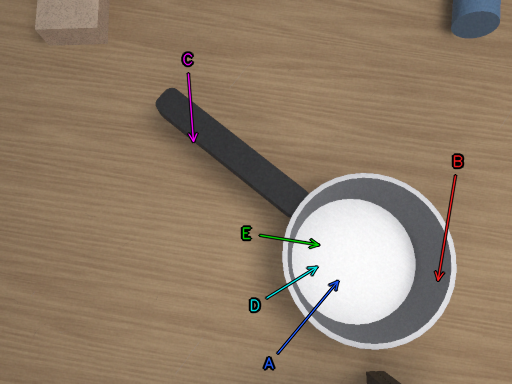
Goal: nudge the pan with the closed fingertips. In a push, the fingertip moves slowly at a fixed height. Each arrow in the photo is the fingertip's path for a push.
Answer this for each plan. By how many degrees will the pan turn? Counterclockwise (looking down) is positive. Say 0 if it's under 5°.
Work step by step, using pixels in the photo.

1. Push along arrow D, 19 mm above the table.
Center of mass: [346, 249]
Path: [266, 298] to [316, 267]
The line of the push goes through the center of mass.
That leaves almost no lever to turn it.
Answer: 0
